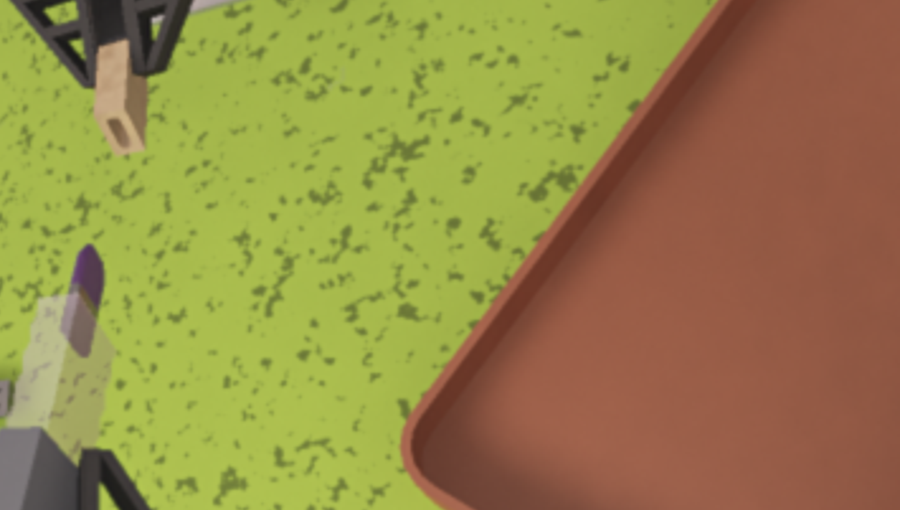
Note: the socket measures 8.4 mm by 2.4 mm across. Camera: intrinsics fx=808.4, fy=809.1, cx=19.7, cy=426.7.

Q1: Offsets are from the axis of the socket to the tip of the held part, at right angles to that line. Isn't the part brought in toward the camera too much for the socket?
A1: Yes
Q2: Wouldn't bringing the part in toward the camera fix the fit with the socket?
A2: No
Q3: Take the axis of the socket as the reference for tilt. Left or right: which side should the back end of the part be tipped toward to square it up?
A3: Right
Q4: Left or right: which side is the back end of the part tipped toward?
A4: Left
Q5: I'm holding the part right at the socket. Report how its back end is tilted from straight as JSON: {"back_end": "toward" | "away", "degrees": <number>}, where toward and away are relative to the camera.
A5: {"back_end": "toward", "degrees": 9}
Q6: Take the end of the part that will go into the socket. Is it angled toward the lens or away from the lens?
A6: Away from the lens
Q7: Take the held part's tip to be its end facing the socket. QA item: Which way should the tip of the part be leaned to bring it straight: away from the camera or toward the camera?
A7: The tip should be leaned 9° toward the camera.
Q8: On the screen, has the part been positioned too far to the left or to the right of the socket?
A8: It has been positioned too far to the left.
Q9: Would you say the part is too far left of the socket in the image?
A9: Yes
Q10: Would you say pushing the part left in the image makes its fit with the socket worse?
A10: Yes
